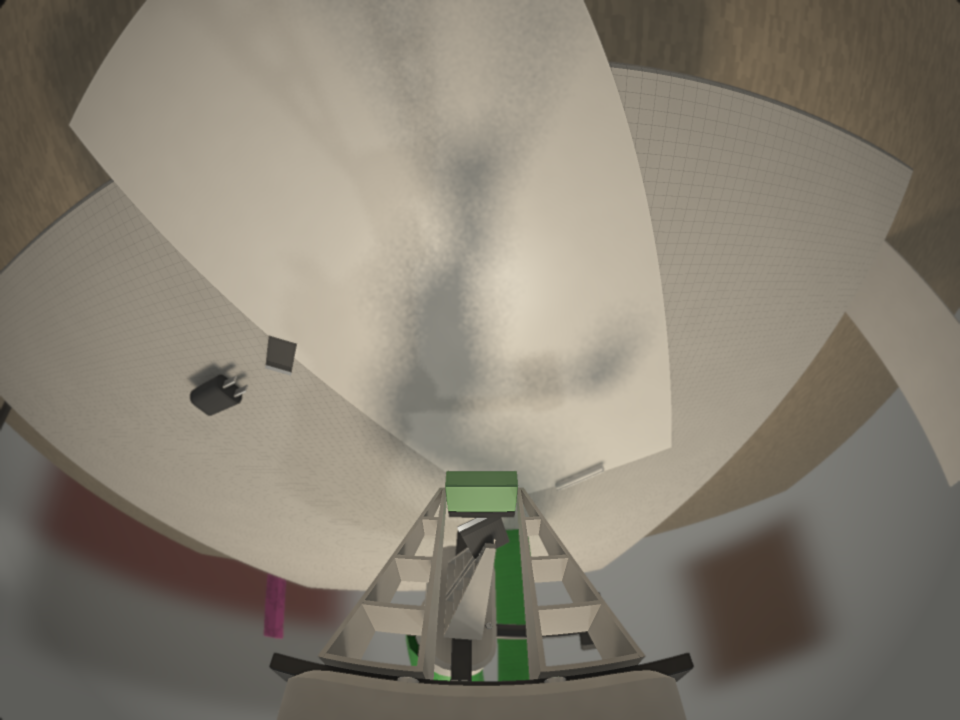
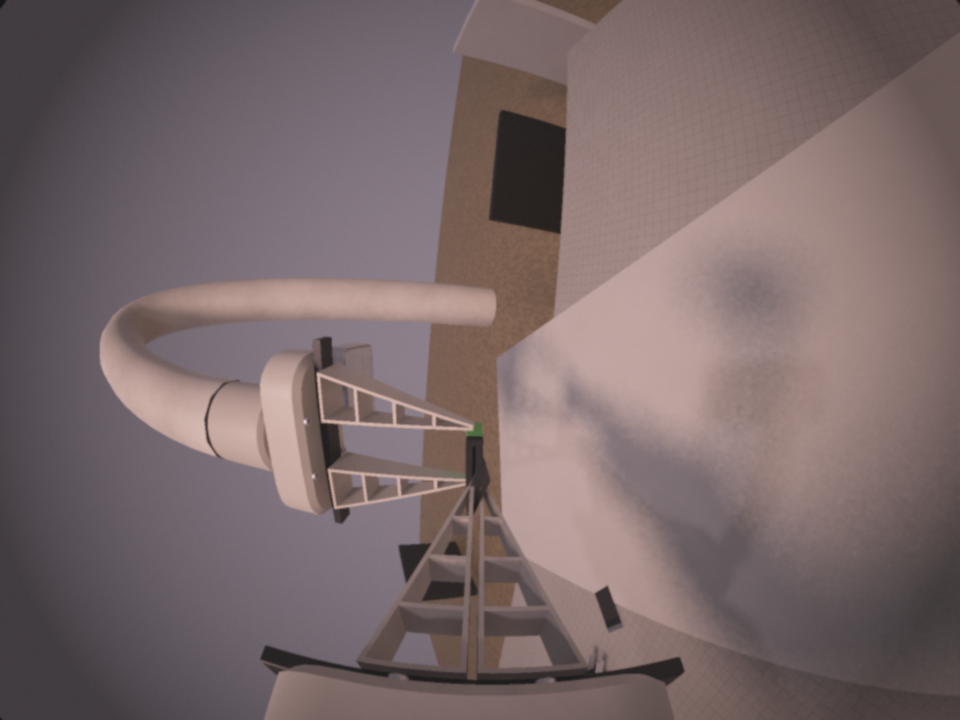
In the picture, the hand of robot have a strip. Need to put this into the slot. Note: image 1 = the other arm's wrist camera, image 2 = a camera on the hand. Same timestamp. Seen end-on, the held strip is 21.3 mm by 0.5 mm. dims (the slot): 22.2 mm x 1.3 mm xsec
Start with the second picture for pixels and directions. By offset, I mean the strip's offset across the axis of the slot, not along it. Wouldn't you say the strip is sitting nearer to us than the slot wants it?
No
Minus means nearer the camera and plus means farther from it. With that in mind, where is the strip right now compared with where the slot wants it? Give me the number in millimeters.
+1.9 mm
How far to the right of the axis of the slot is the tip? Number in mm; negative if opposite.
0.0
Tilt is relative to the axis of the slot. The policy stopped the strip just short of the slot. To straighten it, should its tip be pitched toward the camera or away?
Its tip should be pitched toward the camera.
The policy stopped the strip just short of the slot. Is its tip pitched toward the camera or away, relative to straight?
Its tip is pitched away from the camera.
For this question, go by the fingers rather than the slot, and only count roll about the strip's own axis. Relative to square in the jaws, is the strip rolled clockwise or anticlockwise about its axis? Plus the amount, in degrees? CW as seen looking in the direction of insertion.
Clockwise, 23°
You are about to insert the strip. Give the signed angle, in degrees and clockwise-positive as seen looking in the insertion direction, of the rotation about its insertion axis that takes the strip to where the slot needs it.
-24°
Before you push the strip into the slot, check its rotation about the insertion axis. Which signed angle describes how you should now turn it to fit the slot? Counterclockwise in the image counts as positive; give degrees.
+24°
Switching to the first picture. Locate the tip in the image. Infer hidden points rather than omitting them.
(477, 517)
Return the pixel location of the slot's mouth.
(481, 510)
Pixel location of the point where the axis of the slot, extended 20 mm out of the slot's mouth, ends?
(481, 532)
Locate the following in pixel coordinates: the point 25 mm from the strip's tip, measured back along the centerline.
(487, 540)
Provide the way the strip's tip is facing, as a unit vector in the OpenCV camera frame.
[-0.20, -0.80, -0.56]
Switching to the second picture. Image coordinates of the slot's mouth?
(474, 466)
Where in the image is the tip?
(474, 475)
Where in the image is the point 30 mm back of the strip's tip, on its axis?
(477, 497)
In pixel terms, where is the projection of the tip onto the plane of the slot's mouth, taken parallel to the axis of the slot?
(474, 469)
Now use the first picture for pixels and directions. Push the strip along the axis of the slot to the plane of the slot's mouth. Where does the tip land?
(477, 510)
